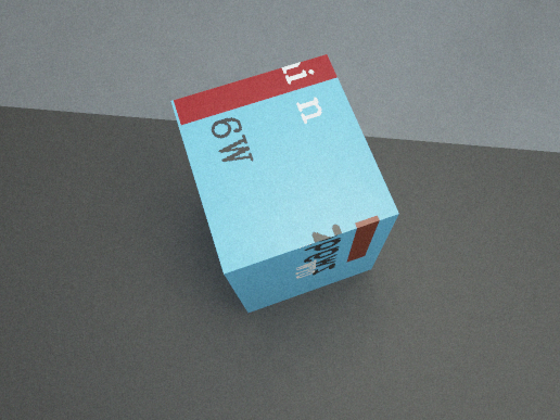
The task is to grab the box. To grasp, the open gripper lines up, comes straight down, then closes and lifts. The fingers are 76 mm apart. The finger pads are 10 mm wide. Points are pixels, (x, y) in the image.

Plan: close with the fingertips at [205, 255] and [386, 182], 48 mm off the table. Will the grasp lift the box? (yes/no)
yes
